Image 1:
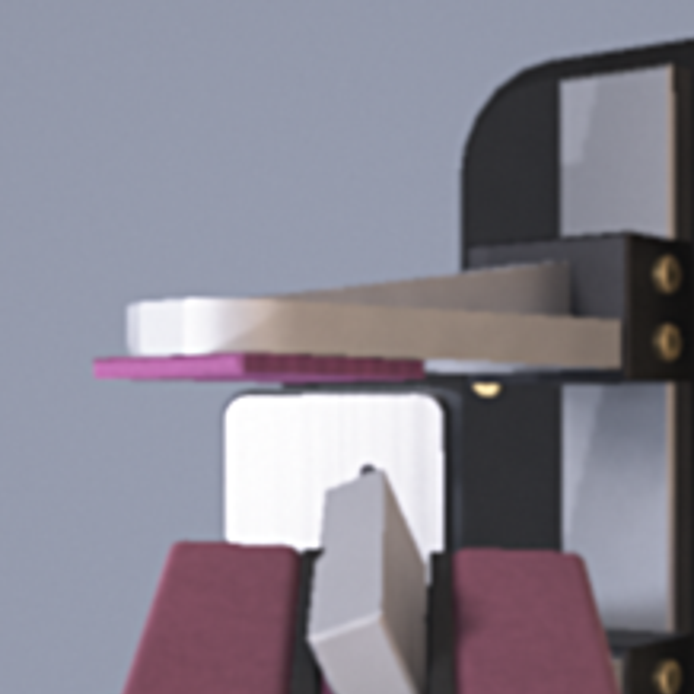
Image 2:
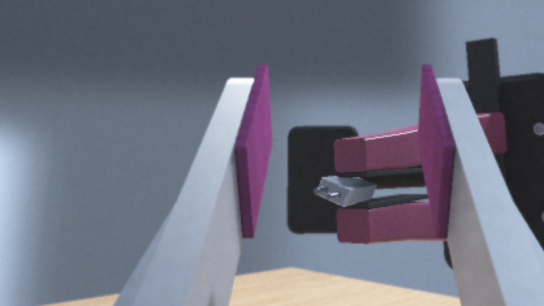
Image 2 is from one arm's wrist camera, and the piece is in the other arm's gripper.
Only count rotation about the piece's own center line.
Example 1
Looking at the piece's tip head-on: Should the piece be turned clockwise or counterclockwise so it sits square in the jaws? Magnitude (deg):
23° counterclockwise

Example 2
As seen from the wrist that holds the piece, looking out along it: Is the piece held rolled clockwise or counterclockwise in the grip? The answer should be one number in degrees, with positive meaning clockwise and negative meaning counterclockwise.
-23

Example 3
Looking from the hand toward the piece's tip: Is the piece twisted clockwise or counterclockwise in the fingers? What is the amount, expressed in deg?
23° counterclockwise

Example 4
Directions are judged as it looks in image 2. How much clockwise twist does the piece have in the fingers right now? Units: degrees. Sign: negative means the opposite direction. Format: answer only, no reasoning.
23
